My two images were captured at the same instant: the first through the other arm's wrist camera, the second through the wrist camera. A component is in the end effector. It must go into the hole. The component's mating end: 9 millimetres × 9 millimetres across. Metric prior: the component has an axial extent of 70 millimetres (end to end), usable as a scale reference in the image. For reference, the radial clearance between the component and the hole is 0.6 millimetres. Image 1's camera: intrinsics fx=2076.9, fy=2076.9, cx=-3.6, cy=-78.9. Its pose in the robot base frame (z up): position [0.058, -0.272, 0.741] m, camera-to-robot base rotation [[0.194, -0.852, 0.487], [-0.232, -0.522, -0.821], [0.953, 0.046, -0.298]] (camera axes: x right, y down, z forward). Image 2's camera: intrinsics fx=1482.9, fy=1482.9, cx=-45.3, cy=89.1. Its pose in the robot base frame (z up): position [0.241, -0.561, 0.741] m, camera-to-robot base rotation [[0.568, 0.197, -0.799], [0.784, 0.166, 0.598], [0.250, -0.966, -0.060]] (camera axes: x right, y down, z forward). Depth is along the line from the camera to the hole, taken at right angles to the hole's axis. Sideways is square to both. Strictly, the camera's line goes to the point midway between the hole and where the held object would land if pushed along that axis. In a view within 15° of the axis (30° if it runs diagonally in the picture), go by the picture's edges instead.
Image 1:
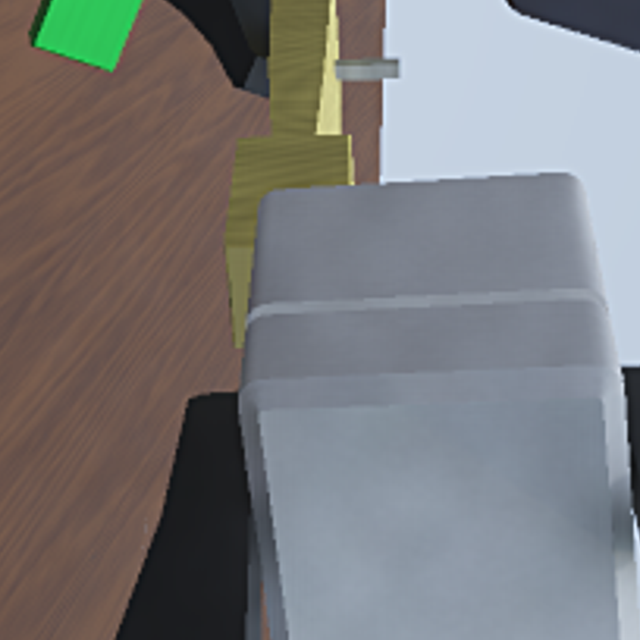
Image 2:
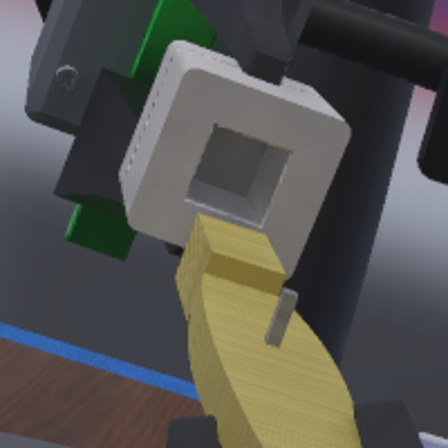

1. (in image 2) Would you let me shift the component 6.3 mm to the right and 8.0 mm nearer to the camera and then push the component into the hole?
No. Roll the component 2 degrees clockwise, as seen from its tail end. Then make that move, and guide it straight in.
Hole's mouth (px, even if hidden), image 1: (431, 320)
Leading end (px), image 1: (289, 297)
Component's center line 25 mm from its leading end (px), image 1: (300, 143)
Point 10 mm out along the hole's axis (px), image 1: (428, 250)
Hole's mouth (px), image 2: (238, 175)
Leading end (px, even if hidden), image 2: (219, 255)
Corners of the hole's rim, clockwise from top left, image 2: (215, 125), (291, 152), (260, 225), (185, 198)
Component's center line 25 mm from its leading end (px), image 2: (244, 320)
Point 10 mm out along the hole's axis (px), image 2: (248, 195)
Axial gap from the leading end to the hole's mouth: 2.3 mm
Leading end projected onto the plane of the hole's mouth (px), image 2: (217, 250)
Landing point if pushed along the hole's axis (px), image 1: (288, 313)
